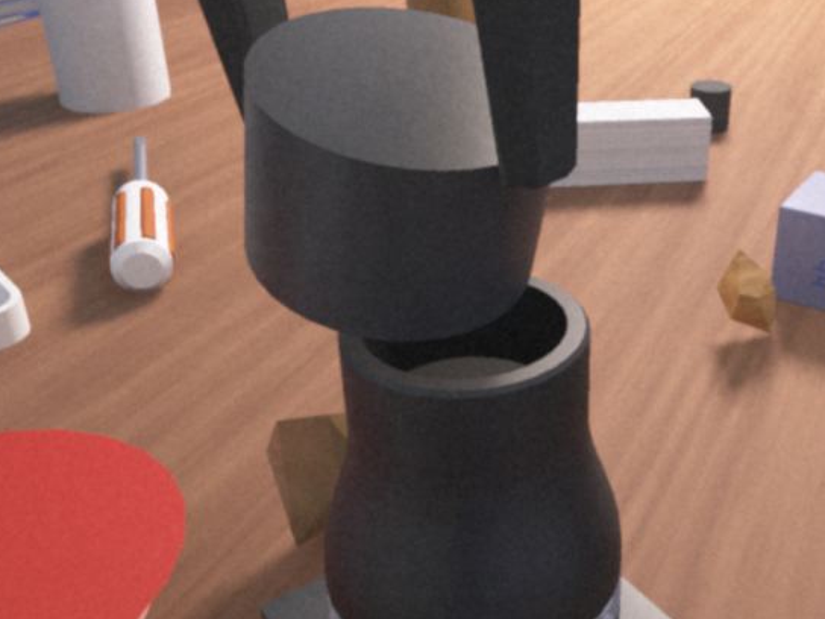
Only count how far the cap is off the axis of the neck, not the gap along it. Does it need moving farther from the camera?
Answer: No.
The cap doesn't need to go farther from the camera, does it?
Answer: No, it doesn't.
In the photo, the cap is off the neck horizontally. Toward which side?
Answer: The left side
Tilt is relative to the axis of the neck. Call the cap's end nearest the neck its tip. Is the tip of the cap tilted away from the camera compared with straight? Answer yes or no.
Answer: yes
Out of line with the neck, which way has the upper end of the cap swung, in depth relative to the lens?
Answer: Toward the lens
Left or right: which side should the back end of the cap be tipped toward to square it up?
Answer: Left
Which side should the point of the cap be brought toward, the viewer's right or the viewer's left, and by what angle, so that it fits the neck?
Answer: The viewer's right, 9°
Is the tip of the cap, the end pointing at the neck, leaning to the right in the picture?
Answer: No
